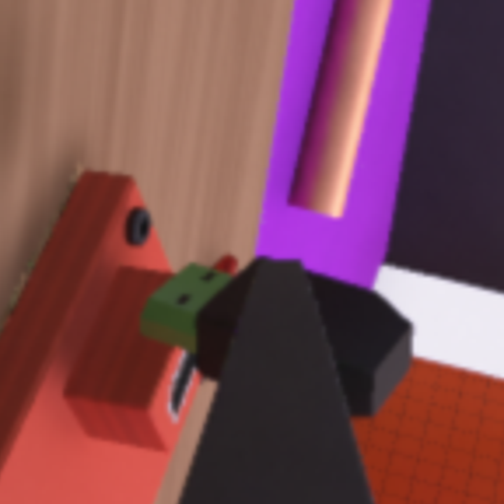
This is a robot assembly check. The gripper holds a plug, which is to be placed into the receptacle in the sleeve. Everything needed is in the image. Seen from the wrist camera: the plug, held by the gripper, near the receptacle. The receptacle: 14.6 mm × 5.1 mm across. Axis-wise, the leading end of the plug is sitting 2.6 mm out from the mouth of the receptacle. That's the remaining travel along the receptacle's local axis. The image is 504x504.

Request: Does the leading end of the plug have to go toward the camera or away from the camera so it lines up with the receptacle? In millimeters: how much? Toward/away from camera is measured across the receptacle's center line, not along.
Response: Away, 17.8 mm

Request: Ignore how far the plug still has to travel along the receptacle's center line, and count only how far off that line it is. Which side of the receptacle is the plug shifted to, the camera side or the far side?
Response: The camera side, 17.8 mm.

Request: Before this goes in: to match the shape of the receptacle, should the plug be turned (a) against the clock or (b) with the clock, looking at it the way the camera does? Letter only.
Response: a

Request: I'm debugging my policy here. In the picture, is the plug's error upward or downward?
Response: Upward

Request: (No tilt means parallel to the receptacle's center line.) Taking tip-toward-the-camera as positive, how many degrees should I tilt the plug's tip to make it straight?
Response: 6 degrees

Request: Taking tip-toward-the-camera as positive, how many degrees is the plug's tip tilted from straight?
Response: -6 degrees

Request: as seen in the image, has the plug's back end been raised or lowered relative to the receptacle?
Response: it's been lowered.
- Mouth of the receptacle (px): (188, 364)
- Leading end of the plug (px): (169, 292)
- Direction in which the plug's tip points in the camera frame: [-0.88, -0.24, 0.41]
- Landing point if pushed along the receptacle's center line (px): (151, 290)
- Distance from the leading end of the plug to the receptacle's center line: 20.1 mm
